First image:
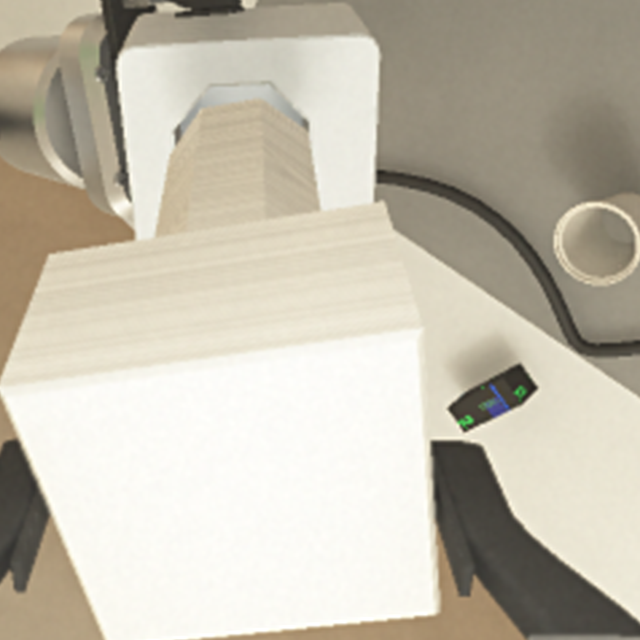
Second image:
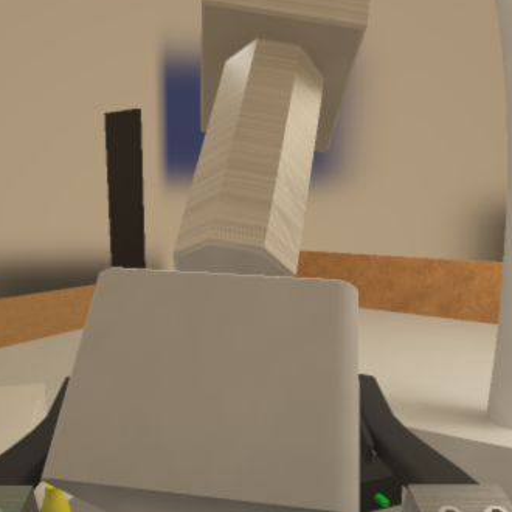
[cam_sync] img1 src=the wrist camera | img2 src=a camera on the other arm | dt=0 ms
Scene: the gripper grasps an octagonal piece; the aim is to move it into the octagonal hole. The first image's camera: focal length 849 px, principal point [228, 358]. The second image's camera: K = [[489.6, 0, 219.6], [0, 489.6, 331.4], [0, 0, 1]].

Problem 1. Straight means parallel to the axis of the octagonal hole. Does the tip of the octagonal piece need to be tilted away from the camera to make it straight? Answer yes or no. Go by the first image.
yes
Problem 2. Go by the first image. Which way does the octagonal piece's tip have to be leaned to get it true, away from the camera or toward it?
Away
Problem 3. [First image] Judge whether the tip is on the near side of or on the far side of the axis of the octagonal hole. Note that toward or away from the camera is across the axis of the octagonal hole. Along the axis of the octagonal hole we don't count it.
near side
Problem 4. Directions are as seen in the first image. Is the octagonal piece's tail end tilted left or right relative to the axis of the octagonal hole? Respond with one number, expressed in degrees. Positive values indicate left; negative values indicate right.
1.3
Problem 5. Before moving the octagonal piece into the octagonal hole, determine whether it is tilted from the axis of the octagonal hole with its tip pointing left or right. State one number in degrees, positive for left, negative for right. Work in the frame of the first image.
-1.3
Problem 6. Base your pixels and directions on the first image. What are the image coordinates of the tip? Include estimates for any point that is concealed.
[243, 168]
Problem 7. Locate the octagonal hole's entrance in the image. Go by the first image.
[242, 155]
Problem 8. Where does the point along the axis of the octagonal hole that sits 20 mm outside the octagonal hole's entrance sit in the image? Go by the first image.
[244, 181]
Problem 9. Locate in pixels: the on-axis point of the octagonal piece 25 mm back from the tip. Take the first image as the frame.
[243, 213]
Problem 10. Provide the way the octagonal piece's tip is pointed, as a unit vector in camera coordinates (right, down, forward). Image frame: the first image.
[0.02, -0.58, 0.81]
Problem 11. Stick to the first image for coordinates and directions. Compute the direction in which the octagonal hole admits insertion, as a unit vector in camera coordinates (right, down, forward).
[0.00, -0.53, 0.85]
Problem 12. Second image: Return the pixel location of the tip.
[231, 280]
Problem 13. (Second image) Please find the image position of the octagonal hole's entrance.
[234, 338]
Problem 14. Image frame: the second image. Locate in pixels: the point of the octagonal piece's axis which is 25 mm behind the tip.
[246, 212]
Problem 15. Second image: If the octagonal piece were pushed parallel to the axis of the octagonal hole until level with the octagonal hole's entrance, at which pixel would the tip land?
[224, 337]
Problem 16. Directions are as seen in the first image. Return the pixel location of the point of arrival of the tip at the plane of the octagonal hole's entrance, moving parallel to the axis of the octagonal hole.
[242, 145]
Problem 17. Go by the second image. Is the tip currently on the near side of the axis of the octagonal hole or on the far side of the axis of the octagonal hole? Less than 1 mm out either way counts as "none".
none
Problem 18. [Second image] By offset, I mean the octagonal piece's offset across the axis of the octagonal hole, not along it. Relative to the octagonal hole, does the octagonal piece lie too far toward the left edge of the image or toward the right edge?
It lies too far toward the left edge.
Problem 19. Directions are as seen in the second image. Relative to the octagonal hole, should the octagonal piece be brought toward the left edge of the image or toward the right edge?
It should be brought toward the right edge.
